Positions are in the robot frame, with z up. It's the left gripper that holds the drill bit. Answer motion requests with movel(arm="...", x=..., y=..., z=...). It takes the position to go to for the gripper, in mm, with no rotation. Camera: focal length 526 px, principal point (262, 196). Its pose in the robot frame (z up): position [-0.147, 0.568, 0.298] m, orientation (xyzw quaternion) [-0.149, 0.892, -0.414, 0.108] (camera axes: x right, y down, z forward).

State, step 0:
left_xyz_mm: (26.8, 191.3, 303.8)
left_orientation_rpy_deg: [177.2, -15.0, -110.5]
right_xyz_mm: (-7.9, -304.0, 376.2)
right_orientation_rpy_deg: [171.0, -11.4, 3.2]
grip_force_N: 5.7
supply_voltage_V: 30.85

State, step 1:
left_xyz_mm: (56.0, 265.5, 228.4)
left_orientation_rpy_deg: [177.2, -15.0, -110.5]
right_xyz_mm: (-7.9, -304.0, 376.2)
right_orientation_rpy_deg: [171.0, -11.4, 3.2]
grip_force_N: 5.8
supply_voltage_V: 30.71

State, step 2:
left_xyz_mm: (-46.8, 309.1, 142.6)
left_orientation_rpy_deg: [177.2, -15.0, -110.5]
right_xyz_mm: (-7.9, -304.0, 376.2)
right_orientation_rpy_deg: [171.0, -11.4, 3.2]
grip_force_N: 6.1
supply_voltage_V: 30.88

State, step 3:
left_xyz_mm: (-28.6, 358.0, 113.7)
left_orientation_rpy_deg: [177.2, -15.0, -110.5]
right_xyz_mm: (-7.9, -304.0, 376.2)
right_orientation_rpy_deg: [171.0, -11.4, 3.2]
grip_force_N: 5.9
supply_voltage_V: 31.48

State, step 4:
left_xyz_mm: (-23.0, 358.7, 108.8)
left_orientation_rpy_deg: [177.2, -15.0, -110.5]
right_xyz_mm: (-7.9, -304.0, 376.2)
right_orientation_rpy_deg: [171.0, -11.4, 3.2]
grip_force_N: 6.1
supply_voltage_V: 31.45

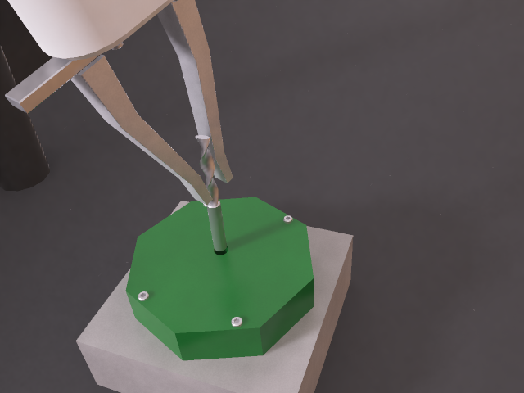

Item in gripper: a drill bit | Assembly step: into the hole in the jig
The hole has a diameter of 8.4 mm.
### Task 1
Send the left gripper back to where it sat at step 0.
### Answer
movel(arm="left", x=26.8, y=191.3, z=303.8)
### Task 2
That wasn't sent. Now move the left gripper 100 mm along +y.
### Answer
movel(arm="left", x=-23.0, y=458.7, z=108.8)
